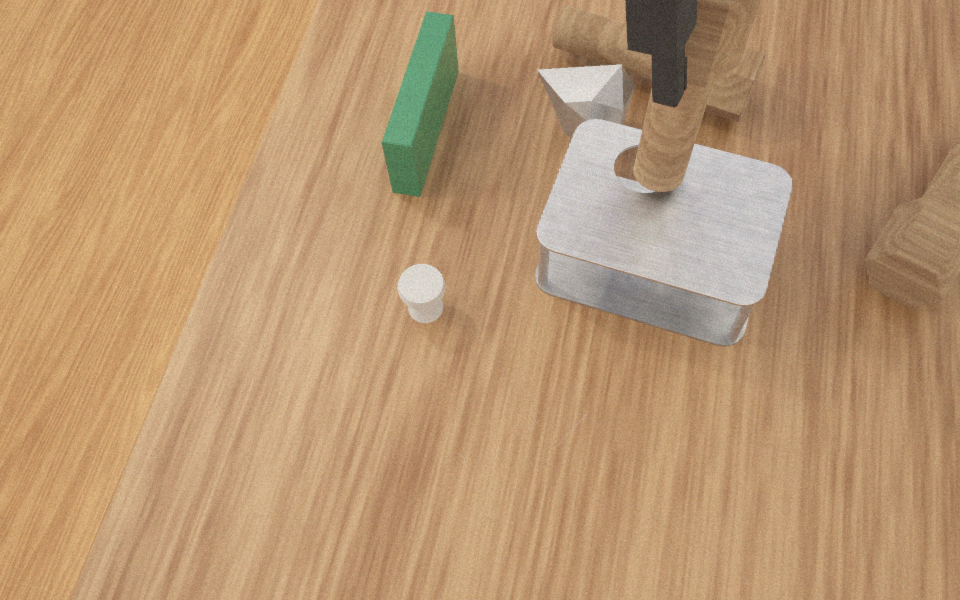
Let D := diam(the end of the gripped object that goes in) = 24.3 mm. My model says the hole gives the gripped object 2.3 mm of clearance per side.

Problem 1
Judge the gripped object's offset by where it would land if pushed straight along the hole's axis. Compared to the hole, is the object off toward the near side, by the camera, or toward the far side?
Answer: Toward the near side, 4.1 mm.
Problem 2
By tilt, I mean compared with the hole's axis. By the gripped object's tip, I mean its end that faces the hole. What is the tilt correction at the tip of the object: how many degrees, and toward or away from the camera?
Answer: 5° away from the camera
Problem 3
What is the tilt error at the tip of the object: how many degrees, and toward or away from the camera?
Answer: 5° toward the camera
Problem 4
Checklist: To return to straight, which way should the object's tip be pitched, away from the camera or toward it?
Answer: The tip should be pitched 5° away from the camera.
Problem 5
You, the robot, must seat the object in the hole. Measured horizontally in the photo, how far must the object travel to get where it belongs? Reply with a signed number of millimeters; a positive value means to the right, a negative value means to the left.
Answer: -7.5 mm
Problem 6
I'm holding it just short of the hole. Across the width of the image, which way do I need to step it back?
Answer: To the left.
